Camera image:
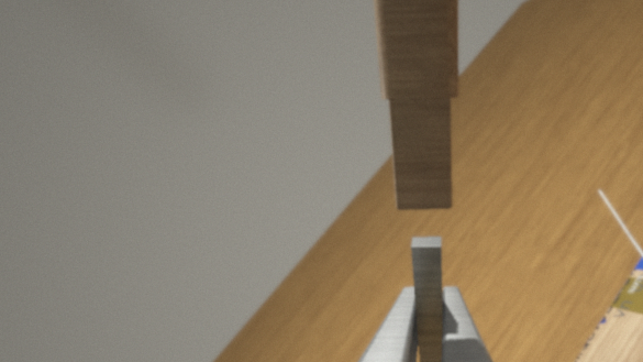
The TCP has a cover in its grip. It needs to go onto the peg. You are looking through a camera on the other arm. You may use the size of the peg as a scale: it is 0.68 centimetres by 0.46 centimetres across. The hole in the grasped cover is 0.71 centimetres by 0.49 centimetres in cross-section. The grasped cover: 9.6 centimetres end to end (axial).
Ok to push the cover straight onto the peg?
No. Swing the cover's tail end 10° toward the viewer, pivoting on its leading end. Move the cover 0.0019 m away from the viewer. Then guide it straight on.

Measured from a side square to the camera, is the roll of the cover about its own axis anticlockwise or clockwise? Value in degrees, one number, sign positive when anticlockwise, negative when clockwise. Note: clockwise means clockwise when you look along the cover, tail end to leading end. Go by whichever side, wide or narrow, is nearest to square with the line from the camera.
-2
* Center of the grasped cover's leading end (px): (424, 203)
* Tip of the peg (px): (426, 241)
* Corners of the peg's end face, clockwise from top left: (412, 237), (441, 236), (441, 246), (411, 247)
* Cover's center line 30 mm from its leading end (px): (417, 39)
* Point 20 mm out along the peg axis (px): (422, 155)
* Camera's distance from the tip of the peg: 10.0 cm
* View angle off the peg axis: 60°
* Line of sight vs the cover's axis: 75°
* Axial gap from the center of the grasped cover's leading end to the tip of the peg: 0.0103 m
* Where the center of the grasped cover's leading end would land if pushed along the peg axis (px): (426, 246)
